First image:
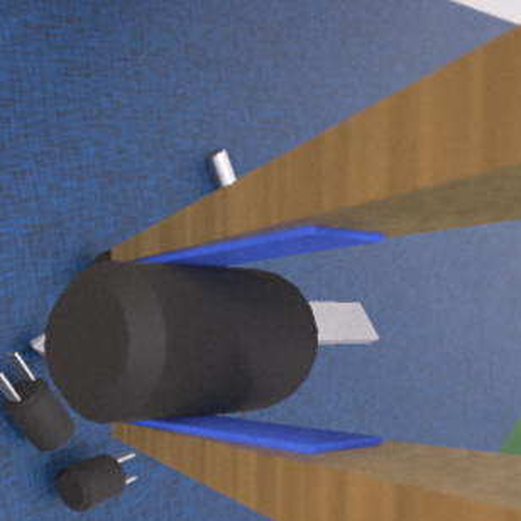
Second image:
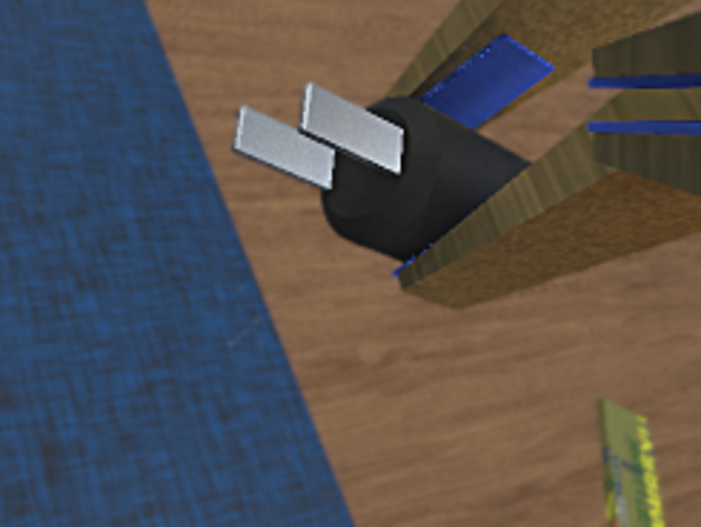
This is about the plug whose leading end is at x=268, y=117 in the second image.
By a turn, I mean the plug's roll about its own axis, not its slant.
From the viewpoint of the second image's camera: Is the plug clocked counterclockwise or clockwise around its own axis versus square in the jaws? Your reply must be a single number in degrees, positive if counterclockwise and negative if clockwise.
-24
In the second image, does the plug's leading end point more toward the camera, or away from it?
toward
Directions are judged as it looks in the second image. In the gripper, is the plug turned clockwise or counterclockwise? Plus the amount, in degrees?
clockwise, 24 degrees
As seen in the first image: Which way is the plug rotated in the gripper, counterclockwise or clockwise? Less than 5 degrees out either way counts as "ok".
counterclockwise
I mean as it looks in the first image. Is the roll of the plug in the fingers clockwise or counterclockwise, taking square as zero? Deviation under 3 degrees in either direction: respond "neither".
counterclockwise
